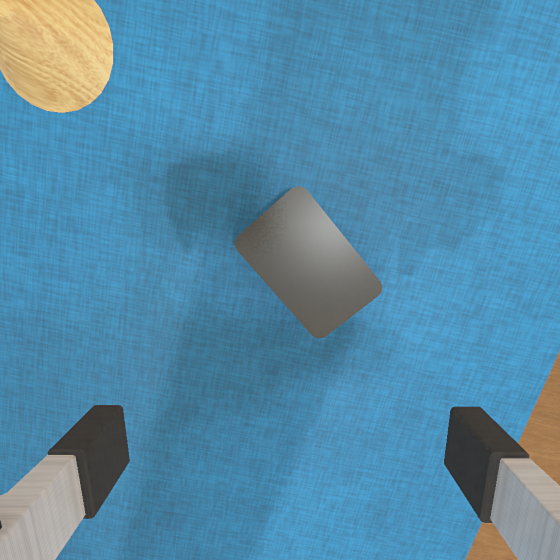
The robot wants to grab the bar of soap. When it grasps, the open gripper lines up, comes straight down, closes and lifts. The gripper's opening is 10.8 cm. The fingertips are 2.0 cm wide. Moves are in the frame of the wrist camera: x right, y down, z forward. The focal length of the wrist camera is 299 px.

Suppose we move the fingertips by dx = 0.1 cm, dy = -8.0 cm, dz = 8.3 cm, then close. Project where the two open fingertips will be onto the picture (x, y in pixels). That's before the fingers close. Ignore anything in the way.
[196, 235] and [372, 234]

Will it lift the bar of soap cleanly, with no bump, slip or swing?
Yes.
